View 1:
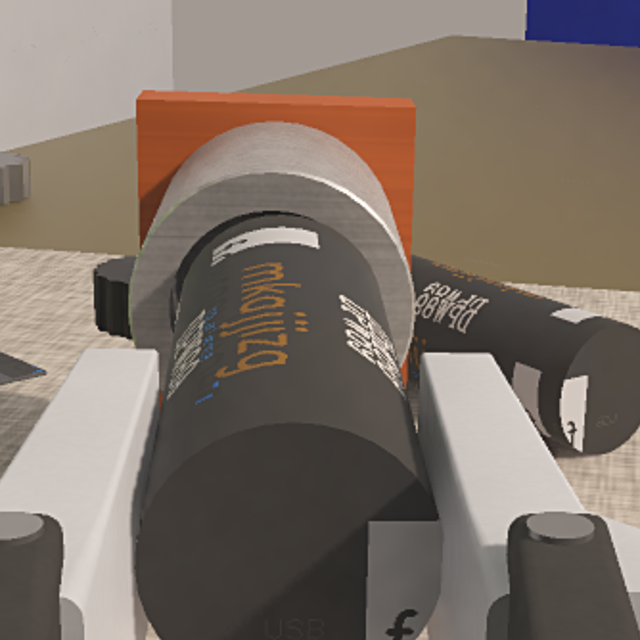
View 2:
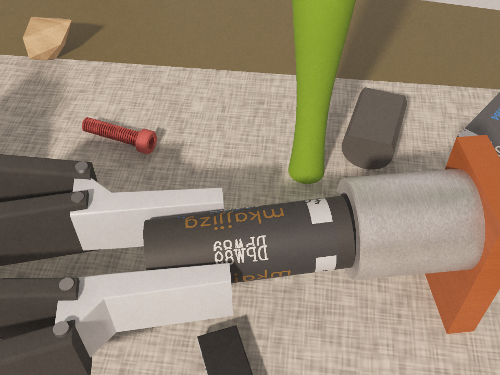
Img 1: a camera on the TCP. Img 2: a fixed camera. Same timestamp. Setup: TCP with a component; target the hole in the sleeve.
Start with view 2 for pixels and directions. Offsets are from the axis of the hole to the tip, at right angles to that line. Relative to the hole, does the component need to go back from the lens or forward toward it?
Back from the lens, 1 mm.

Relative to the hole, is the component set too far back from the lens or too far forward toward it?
Too far forward toward the lens, 1 mm.

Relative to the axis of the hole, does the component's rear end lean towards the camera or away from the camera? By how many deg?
away, 1 deg

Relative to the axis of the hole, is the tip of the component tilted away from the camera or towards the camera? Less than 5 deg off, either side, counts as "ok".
ok

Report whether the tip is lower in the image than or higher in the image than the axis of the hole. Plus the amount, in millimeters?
lower, 1 mm

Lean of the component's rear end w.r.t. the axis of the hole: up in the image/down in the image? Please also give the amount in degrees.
down, 2 deg

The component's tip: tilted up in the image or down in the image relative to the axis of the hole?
up
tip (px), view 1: (281, 313)
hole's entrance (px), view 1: (273, 311)
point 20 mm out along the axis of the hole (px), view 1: (270, 357)
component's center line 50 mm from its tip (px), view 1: (288, 472)
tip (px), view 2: (345, 231)
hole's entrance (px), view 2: (346, 228)
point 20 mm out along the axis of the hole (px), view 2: (291, 233)
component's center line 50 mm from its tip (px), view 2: (205, 249)
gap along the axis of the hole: 1 mm
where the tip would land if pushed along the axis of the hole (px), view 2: (347, 231)
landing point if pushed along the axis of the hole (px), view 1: (281, 312)

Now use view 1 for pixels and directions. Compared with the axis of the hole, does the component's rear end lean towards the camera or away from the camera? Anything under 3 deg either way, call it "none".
none

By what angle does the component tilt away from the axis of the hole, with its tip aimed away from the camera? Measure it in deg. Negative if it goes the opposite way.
-2

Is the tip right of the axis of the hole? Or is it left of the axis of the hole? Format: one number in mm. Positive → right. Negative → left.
+1
